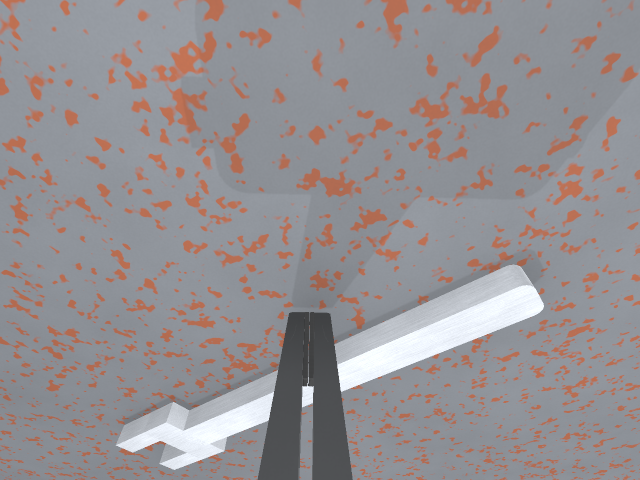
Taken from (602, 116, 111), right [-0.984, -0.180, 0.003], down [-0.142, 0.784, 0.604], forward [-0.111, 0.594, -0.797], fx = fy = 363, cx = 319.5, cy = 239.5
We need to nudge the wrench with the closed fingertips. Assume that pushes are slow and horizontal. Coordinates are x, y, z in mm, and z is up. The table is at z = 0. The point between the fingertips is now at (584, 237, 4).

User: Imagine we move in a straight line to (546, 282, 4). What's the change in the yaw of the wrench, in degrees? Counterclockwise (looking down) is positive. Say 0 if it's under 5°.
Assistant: -18

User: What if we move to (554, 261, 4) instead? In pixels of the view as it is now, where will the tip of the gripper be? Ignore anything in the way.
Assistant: (363, 354)
